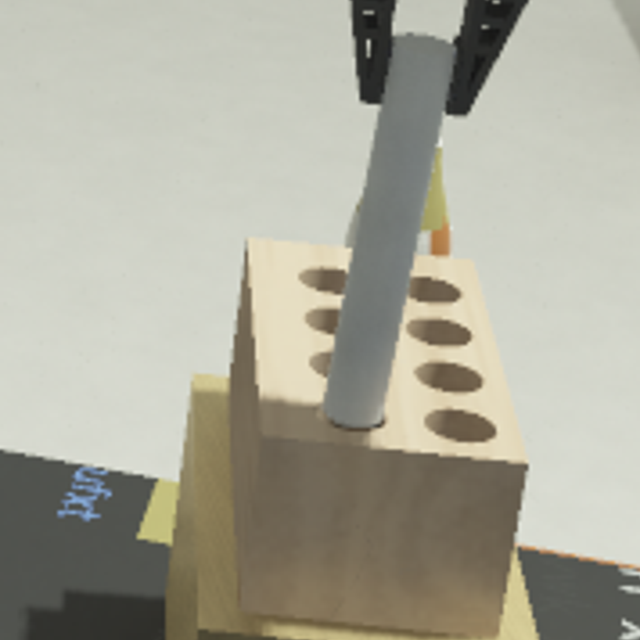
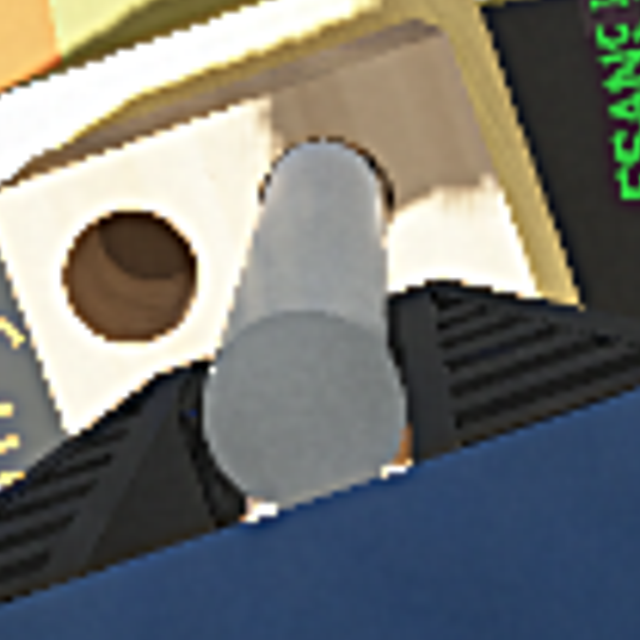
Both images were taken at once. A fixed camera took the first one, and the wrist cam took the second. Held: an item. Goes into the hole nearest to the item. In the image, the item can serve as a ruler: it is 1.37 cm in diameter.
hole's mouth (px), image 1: [350, 414]
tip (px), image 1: [351, 415]
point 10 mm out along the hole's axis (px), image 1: [356, 374]
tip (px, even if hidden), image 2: [322, 197]
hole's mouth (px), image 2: [326, 206]
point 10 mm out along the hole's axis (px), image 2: [328, 220]
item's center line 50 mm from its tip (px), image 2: [314, 287]
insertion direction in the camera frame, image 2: [-0.06, -0.06, 1.00]
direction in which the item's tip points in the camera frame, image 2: [-0.02, -0.08, 1.00]
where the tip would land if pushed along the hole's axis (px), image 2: [322, 197]
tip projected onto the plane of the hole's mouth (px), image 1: [351, 417]
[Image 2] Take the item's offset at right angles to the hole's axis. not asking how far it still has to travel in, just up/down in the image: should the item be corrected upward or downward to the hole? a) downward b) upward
a
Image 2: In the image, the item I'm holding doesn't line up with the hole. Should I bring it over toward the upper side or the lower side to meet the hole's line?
lower
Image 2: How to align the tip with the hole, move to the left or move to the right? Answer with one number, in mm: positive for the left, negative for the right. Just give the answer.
-0.5
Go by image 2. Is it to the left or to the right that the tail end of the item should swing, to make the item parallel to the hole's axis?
right
